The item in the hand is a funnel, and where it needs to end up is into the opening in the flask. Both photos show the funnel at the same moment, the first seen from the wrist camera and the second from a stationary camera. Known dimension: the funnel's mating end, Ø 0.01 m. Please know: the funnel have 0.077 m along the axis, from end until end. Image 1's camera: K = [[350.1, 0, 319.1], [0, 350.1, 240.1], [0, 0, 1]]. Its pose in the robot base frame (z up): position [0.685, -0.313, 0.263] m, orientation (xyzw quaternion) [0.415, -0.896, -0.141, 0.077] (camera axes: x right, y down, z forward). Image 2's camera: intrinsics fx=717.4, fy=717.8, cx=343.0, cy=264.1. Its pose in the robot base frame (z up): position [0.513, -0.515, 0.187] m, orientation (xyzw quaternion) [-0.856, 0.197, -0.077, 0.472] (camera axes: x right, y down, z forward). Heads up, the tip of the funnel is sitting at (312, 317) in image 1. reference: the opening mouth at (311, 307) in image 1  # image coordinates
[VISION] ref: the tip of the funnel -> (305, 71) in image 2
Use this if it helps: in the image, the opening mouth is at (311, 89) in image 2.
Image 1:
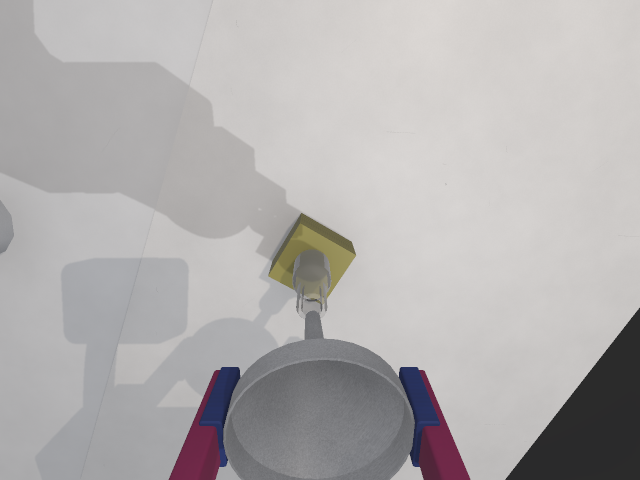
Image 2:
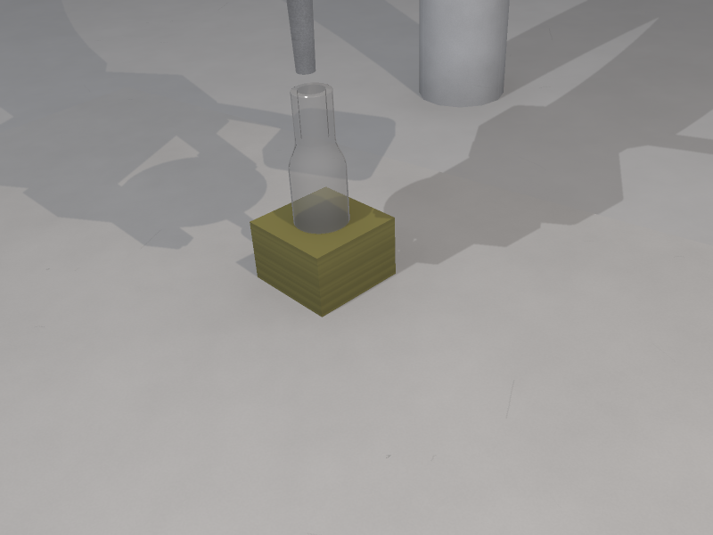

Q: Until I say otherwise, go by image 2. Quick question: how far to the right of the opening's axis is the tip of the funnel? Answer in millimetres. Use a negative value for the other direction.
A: -1.6

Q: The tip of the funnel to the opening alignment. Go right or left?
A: Right

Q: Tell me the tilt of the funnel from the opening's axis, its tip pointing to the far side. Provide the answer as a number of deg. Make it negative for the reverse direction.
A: 2

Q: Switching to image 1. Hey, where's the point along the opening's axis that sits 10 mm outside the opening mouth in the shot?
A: (311, 317)

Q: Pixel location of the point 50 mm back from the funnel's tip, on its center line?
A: (316, 381)

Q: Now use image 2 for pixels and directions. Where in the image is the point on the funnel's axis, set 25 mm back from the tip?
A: (300, 6)

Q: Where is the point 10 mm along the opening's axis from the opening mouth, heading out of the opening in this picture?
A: (309, 64)

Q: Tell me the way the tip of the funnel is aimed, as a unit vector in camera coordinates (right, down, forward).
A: [0.06, 0.82, 0.57]

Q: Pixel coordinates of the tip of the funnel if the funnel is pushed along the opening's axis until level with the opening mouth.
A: (307, 89)

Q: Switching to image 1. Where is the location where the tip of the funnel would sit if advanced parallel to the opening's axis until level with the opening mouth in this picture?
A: (312, 310)

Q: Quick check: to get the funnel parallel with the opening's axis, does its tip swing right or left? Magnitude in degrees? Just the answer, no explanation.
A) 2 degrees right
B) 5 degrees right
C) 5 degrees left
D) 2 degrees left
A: A

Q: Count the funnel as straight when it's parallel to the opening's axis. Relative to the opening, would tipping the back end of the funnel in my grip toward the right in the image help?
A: No
